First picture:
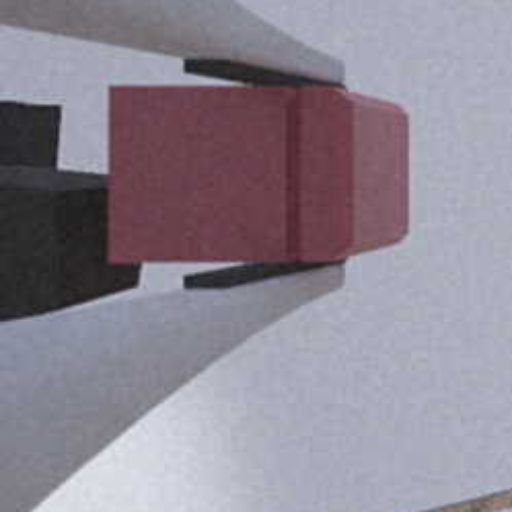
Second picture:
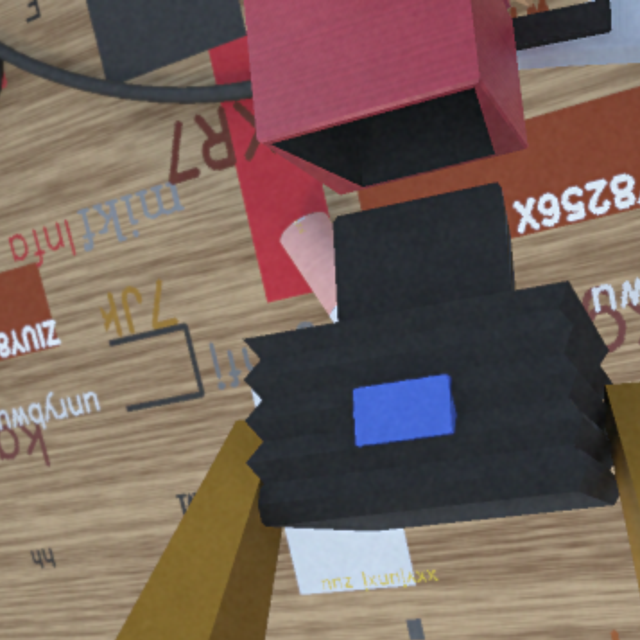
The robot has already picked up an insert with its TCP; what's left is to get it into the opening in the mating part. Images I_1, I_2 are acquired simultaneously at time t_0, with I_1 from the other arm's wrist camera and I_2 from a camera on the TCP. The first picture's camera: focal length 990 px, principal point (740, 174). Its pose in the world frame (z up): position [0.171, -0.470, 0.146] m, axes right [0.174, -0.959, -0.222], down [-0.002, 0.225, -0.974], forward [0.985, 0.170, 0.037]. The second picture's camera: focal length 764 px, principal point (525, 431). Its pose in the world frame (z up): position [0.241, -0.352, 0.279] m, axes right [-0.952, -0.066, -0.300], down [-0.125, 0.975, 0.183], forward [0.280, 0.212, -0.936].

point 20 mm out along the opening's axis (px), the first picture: (23, 174)
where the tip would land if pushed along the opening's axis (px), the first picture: (170, 241)
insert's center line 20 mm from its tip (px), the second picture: (443, 340)
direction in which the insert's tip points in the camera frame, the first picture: [0.99, 0.10, 0.09]
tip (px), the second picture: (434, 221)
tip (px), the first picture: (106, 242)
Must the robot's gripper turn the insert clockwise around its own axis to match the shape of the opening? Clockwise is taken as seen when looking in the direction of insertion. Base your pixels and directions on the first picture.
no
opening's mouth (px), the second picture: (400, 146)
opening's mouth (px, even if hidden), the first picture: (171, 174)
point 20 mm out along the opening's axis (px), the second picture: (414, 276)
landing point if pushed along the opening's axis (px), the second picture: (428, 169)
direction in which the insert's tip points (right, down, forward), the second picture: [-0.09, -0.98, 0.17]
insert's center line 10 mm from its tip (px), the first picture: (32, 235)
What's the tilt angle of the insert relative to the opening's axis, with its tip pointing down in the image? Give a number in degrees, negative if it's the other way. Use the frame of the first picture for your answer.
6
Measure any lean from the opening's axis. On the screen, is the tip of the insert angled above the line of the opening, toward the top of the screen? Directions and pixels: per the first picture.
No
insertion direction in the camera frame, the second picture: [-0.12, -0.99, 0.08]
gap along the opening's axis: 8.6 mm
